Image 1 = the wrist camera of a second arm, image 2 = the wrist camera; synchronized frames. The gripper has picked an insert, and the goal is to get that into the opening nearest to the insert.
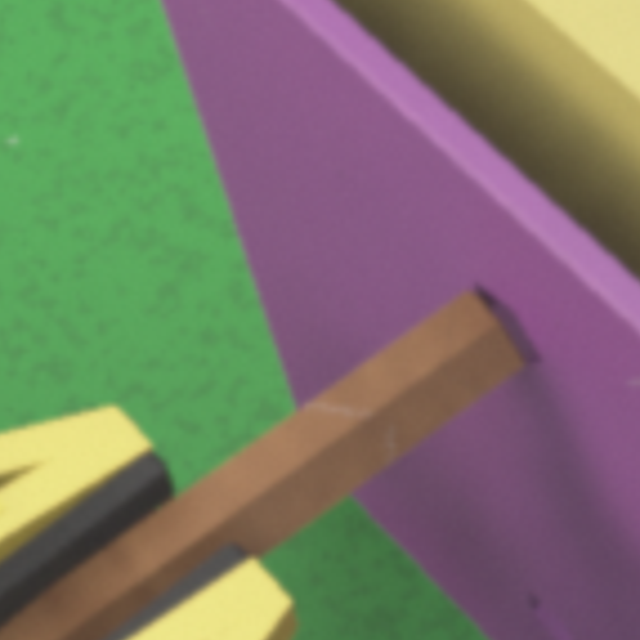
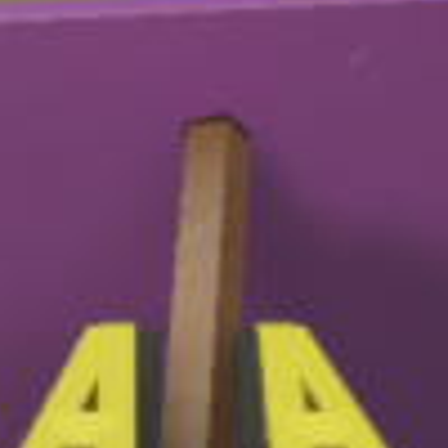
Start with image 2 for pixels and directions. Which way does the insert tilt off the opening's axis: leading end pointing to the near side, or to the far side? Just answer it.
near side
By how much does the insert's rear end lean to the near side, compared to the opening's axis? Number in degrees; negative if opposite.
-7
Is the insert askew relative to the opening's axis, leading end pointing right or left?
right
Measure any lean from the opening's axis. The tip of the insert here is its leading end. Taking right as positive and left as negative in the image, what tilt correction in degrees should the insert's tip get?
-6°
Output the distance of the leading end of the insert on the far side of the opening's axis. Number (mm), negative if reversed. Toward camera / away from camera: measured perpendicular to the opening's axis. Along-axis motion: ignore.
-1
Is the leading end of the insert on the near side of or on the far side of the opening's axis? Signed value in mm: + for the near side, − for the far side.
1
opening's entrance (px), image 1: (506, 326)
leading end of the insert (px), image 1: (498, 327)
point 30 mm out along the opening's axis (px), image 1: (163, 597)
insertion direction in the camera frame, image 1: [0.73, -0.59, 0.35]
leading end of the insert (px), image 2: (215, 137)
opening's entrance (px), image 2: (215, 136)
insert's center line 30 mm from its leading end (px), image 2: (195, 416)
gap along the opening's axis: 1 mm
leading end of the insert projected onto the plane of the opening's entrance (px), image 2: (215, 132)
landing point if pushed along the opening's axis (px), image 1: (505, 321)
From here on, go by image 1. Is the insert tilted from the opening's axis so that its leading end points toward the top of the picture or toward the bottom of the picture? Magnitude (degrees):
down, 2 degrees
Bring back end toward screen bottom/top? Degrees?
Toward screen bottom, 2°
